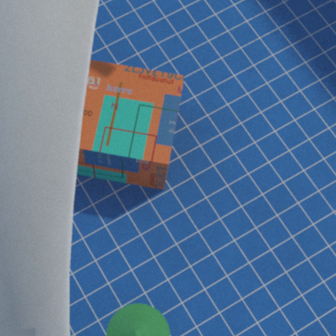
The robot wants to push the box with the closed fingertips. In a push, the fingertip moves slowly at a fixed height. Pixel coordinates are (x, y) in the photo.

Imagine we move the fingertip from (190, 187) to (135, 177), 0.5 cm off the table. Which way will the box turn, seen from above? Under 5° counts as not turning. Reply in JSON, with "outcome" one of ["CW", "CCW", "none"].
{"outcome": "CW"}
